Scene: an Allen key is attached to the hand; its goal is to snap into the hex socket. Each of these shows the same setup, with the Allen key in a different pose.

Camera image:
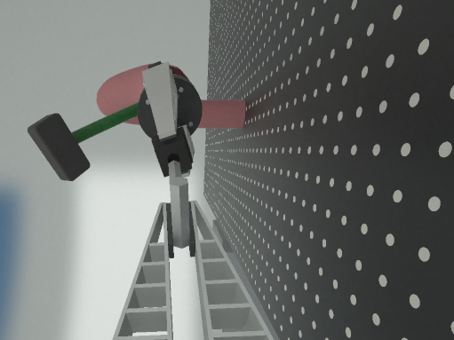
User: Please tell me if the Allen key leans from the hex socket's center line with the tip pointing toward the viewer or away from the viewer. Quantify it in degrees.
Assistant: 0°
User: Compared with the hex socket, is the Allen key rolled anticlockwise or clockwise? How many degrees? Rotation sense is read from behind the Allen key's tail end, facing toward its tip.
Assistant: 14° clockwise
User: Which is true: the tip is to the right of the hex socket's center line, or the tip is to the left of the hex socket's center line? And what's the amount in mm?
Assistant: 0.0 mm
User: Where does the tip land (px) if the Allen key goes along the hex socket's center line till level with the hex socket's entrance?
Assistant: (173, 159)

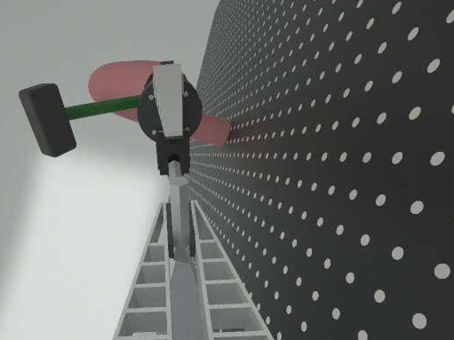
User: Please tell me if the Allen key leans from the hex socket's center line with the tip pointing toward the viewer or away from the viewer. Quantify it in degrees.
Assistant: 0°
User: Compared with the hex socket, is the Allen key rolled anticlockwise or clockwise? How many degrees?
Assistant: 0°
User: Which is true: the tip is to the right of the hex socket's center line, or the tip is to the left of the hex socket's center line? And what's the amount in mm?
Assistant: 0.3 mm left
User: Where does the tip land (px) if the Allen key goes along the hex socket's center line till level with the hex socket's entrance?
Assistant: (173, 159)

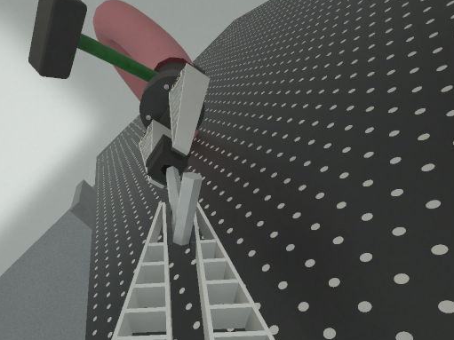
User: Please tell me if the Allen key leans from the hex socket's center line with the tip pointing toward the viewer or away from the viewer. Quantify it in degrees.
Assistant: 10° away
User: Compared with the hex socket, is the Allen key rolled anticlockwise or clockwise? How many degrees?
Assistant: 24° anticlockwise
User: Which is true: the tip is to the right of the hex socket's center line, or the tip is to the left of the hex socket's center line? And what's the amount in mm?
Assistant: 3.2 mm right
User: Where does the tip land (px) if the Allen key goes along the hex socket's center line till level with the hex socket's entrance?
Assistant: (172, 163)

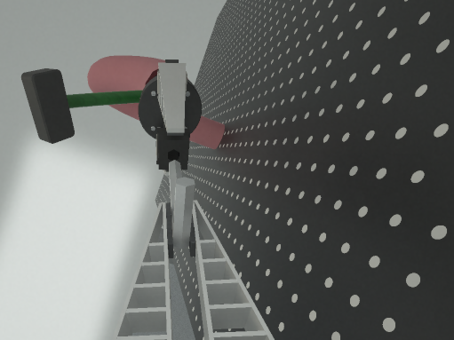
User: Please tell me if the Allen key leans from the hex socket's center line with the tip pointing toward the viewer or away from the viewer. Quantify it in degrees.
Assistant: 0°
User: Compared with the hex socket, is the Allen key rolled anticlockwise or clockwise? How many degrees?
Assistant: 0°
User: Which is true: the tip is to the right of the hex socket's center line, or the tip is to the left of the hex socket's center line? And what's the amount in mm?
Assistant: 0.1 mm left
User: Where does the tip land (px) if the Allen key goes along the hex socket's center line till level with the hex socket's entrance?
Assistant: (173, 155)

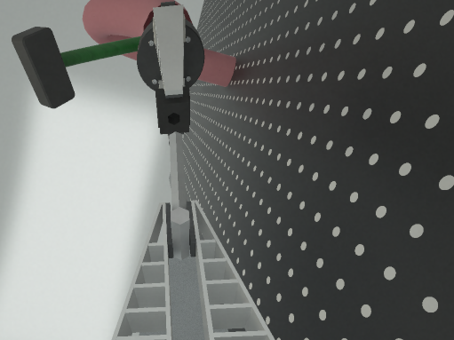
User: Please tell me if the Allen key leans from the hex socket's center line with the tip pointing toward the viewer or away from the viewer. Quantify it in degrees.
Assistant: 12° toward
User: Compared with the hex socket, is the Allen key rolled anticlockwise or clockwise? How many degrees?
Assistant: 0°
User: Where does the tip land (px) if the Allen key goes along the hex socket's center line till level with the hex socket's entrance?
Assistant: (173, 113)

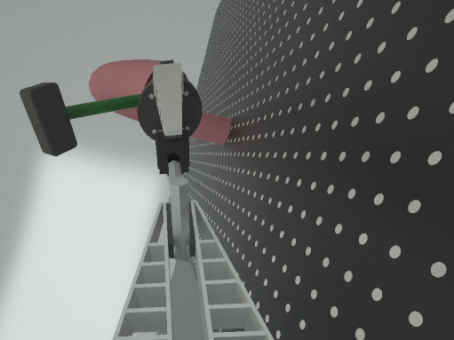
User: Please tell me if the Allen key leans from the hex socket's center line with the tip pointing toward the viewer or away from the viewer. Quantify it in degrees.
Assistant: 0°
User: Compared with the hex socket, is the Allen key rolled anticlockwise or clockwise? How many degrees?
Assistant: 0°
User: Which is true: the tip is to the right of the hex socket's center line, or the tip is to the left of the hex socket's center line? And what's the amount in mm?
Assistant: 0.0 mm
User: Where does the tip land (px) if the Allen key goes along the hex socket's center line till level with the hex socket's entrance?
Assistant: (173, 158)
